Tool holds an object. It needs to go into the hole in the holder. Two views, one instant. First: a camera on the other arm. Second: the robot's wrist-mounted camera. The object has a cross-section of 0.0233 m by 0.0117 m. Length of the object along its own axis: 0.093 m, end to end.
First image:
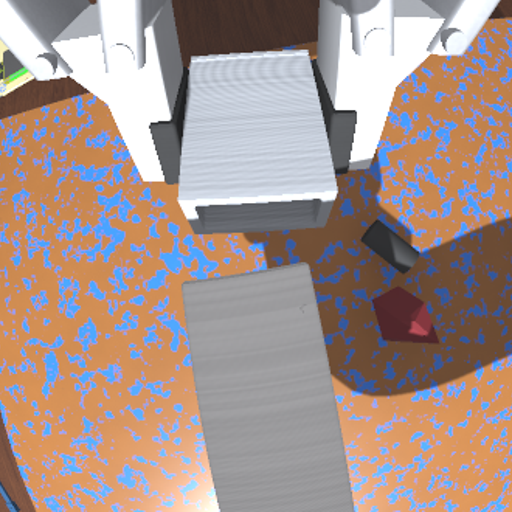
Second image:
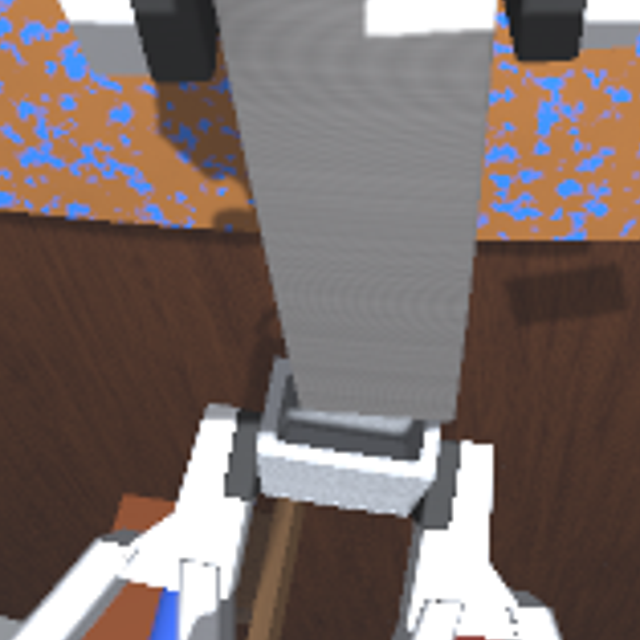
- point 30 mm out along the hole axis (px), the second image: [365, 362]

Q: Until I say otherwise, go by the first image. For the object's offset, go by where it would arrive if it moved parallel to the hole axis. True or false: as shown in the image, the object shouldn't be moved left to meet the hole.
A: True

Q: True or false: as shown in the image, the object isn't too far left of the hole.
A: False

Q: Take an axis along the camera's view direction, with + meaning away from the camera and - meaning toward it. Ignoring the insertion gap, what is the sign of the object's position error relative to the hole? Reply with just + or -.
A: +

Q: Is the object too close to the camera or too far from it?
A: Too far
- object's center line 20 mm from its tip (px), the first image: [263, 376]
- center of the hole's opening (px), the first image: [259, 216]
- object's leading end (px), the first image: [246, 276]

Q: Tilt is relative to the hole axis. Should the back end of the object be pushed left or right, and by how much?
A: Left, 7°

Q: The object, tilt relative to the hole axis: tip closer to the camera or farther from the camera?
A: closer

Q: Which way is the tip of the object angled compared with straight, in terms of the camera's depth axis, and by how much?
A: Toward the camera, 6°
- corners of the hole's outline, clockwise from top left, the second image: [287, 372], [429, 394], [420, 463], [273, 441]
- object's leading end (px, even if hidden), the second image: [380, 383]
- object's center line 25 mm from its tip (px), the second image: [376, 306]
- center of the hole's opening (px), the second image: [352, 418]
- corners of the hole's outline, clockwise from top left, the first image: [193, 205], [322, 198], [315, 223], [204, 230]
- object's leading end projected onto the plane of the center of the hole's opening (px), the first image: [244, 223]
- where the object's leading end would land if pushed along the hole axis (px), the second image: [374, 403]
